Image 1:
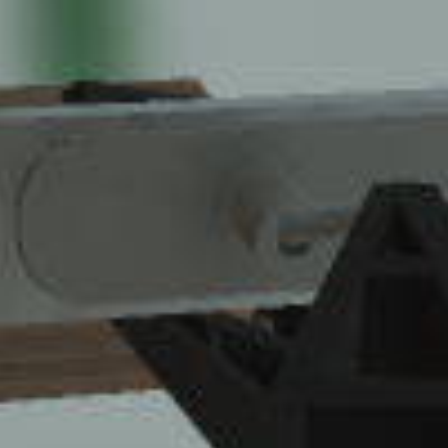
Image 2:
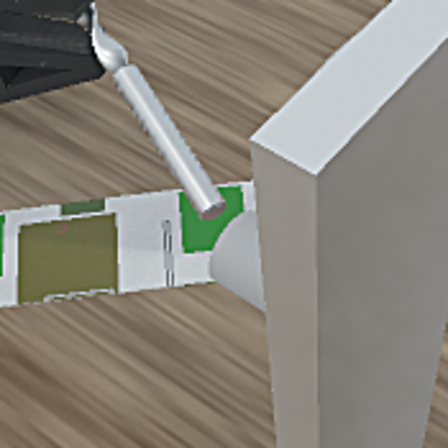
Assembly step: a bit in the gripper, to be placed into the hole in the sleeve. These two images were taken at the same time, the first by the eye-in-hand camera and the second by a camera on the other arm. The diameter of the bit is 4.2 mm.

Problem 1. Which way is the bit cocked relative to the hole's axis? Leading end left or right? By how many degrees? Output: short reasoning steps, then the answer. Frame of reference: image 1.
Leading end at (289, 228)
10 mm back along its center line: (328, 222)
If it were straight, that would be at (311, 253)
The difference has a component of 18.9 px right
At about 8.06 px/mm, that's 18.9 / 8.06 = 2.3 mm
Its back end leans asin(2.3 / 10) = 13° that way, so its leading end points left
So: left, 13°

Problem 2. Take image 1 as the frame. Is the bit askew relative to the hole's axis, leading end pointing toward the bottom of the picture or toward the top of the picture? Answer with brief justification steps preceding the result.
Leading end at (289, 228)
10 mm back along its center line: (328, 222)
If it were straight, that would be at (311, 253)
The difference has a component of 27.8 px toward the top of the picture
At about 8.08 px/mm, that's 27.8 / 8.08 = 3.4 mm
Its back end leans asin(3.4 / 10) = 20° that way, so its leading end points toward the bottom of the picture
So: down

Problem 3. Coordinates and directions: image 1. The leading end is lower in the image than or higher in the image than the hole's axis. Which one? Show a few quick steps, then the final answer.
Leading end at (289, 228), hole at (295, 241)
Gap along the axis ≈ 6.9 mm
Pushed straight in, it lands at (276, 212)
Its miss has a component of 29.8 px toward the top of the picture
Scale that way ≈ 7.35 px/mm
Offset = 29.8 / 7.35 = 4.1 mm
So: higher

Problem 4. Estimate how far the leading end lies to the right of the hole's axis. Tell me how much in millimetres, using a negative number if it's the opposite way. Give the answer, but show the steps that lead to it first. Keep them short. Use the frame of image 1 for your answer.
Leading end at (289, 228), hole at (295, 241)
Gap along the axis ≈ 6.9 mm
Pushed straight in, it lands at (276, 212)
Its miss has a component of 19.2 px left
Scale that way ≈ 7.36 px/mm
Offset = 19.2 / 7.36 = 2.6 mm
So: -2.6
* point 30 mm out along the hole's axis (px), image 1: (366, 325)
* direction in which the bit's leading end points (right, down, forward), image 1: [-0.37, 0.25, 0.90]
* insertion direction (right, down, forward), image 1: [-0.15, -0.11, 0.98]
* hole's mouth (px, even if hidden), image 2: (234, 245)
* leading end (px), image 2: (215, 213)
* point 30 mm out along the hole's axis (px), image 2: (72, 148)
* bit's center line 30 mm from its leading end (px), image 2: (113, 56)
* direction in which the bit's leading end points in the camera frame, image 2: [0.52, 0.82, -0.25]
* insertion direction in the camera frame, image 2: [0.78, 0.51, -0.36]
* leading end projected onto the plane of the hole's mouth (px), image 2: (254, 236)
